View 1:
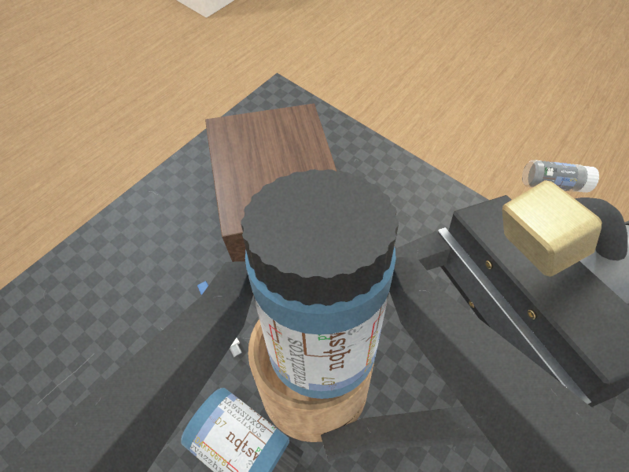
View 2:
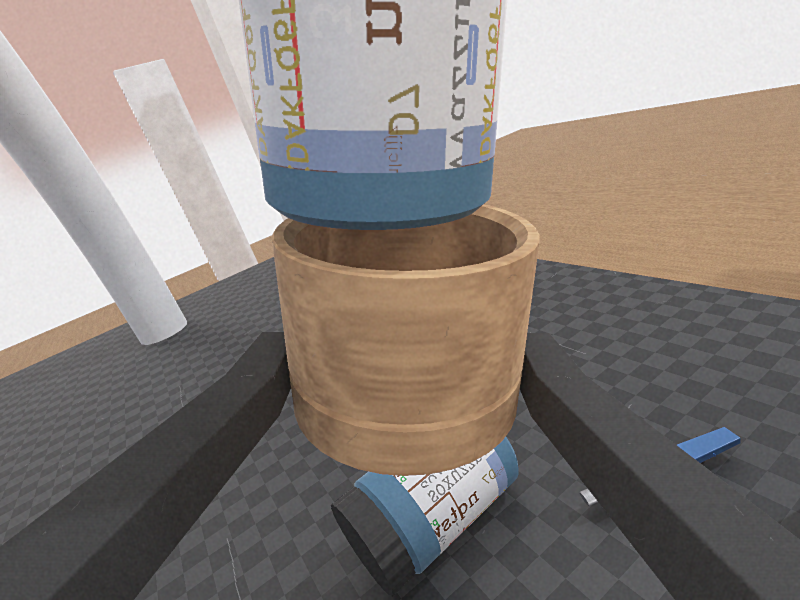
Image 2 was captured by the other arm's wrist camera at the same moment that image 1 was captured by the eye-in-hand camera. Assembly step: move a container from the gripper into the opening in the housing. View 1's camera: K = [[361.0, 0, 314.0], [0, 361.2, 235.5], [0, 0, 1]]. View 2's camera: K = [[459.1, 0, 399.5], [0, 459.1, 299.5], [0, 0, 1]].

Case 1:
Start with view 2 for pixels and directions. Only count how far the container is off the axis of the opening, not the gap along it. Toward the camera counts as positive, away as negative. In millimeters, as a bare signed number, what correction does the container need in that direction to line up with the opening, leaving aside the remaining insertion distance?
-3
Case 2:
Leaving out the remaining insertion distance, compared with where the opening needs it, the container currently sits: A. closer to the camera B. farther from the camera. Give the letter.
A
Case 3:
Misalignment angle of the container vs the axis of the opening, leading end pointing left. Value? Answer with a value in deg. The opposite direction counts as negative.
0.0
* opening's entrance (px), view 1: [311, 343]
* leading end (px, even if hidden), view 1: [322, 345]
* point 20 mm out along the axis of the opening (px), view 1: [310, 320]
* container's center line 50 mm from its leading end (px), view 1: [320, 275]
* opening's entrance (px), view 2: [405, 226]
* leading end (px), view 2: [379, 200]
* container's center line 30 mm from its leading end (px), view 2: [375, 36]
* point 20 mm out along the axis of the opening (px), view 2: [405, 130]
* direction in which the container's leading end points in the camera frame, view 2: [0.00, 0.90, 0.43]
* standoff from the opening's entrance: 6 mm
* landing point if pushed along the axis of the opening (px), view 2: [379, 230]
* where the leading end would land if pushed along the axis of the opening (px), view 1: [322, 352]
